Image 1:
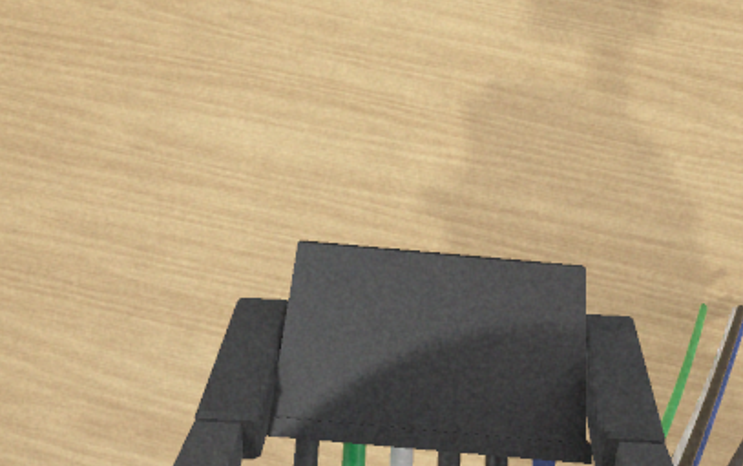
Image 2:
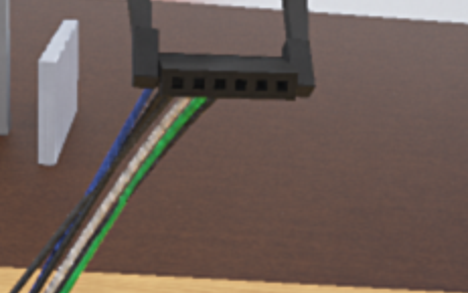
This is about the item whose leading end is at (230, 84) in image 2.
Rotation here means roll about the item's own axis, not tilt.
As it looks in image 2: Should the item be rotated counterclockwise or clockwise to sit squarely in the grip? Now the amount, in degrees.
clockwise, 2°
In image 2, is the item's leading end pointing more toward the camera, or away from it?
toward
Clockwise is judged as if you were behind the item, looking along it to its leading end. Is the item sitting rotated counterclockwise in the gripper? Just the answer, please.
no
